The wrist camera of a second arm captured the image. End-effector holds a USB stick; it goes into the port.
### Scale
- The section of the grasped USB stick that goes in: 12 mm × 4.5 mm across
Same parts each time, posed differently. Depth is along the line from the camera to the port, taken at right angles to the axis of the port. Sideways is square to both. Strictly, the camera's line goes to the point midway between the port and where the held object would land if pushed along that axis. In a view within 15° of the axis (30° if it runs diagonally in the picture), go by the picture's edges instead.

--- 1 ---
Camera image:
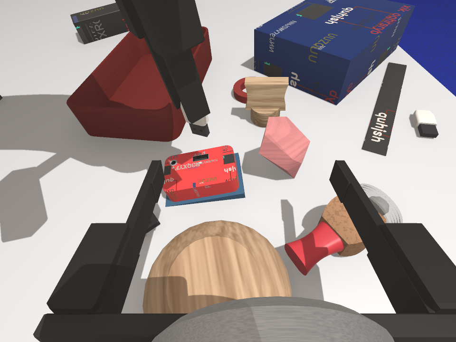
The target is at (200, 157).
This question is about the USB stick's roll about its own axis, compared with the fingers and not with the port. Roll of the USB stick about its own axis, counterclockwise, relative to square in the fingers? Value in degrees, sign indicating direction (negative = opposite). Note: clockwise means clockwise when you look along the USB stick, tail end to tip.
+31
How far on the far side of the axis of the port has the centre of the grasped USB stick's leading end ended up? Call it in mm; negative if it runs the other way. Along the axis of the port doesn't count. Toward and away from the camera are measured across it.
-4.9
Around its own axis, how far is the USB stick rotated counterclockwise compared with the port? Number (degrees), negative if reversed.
-29
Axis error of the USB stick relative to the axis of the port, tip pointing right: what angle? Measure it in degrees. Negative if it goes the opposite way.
-2
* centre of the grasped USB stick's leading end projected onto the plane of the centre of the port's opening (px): (210, 158)
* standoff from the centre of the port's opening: 28.0 mm

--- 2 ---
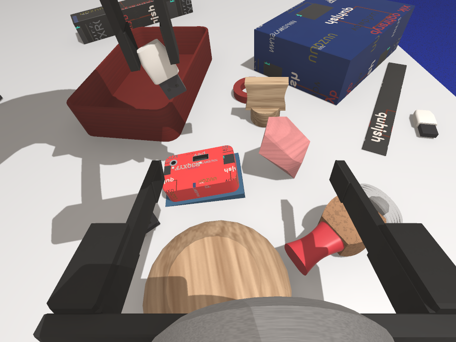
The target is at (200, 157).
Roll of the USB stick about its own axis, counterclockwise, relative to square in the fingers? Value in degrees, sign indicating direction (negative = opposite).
+9
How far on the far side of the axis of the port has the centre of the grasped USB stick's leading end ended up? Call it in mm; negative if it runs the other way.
-3.0
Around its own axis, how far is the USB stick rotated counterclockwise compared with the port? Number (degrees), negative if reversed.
+13
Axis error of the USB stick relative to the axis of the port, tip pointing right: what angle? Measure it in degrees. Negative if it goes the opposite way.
+9
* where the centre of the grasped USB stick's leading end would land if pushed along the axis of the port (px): (204, 159)
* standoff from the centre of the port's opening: 61.9 mm

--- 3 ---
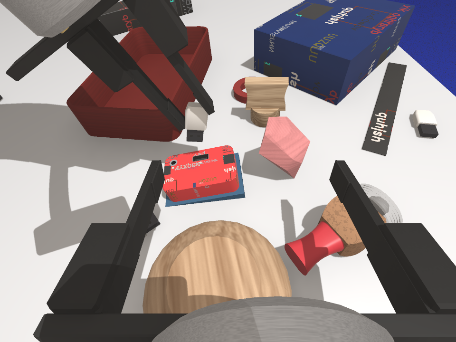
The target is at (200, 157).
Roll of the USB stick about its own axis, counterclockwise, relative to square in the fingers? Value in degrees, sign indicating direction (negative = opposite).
-1
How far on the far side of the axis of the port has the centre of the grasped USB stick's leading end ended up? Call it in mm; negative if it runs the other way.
+3.5
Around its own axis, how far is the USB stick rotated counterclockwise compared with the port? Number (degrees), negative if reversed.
+1
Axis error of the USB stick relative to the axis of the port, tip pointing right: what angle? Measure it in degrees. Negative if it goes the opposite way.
-21
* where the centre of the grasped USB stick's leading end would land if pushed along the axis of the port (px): (200, 154)
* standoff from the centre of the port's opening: 16.7 mm

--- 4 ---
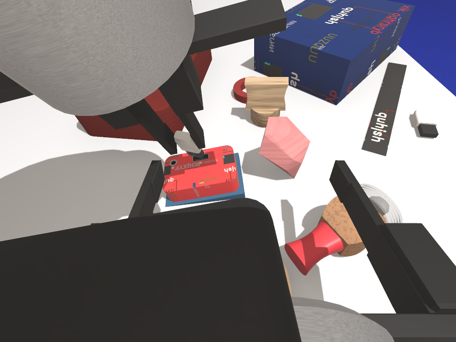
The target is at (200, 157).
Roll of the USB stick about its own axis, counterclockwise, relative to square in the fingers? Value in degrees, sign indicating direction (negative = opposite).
-25
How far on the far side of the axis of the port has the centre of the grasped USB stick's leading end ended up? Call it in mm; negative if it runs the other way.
-3.1
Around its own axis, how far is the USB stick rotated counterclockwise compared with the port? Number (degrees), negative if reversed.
-25
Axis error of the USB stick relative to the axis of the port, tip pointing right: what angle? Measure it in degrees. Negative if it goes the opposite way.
+6
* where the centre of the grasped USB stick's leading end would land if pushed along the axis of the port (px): (199, 161)
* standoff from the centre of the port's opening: 8.4 mm

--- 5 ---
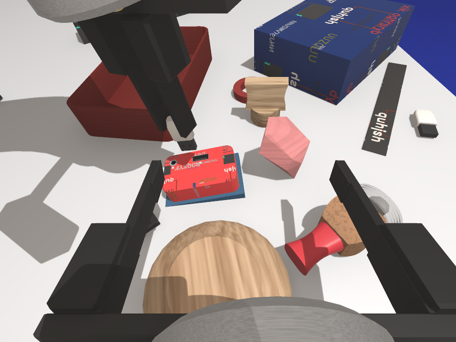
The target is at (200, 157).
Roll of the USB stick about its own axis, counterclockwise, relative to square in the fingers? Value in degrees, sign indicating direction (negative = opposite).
+25
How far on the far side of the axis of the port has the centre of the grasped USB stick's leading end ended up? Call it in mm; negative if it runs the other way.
+2.3
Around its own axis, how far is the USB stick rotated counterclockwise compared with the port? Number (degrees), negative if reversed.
-9
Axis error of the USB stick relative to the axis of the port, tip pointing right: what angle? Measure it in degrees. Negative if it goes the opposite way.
+1
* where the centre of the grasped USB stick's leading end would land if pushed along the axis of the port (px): (193, 158)
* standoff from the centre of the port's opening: 11.7 mm

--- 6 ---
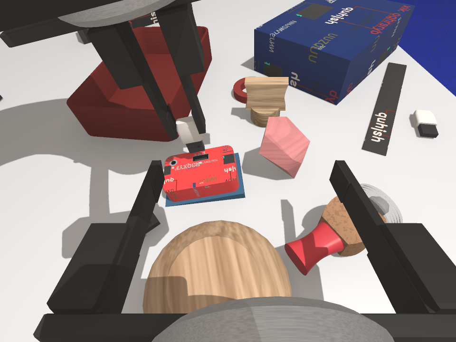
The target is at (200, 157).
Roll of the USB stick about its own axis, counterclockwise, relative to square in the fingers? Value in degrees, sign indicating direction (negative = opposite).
0
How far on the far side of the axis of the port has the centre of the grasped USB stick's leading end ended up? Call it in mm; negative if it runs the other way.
0.0
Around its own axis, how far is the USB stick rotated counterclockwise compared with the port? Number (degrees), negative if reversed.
0
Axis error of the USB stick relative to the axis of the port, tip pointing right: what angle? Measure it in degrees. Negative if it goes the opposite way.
0
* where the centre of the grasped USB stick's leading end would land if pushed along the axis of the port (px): (200, 157)
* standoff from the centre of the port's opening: 9.1 mm

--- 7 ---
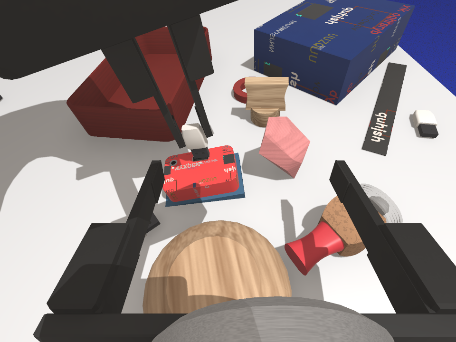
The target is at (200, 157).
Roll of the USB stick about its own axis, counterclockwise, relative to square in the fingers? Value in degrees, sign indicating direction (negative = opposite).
-22
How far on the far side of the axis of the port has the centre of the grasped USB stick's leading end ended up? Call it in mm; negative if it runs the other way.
-3.6
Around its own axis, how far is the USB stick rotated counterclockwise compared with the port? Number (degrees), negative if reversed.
-7
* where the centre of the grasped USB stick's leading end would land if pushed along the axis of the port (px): (203, 159)
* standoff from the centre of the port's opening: 4.9 mm

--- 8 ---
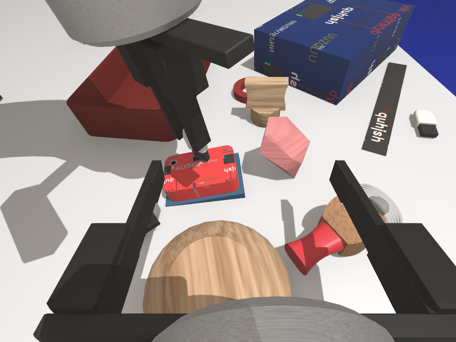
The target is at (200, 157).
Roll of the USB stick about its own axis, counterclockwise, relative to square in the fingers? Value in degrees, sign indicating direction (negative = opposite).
+16
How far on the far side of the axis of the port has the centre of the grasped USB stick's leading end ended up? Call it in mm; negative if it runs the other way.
-3.2
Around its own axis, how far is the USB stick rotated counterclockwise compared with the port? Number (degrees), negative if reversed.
-34
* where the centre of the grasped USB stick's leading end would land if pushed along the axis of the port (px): (203, 159)
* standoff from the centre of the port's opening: 2.7 mm
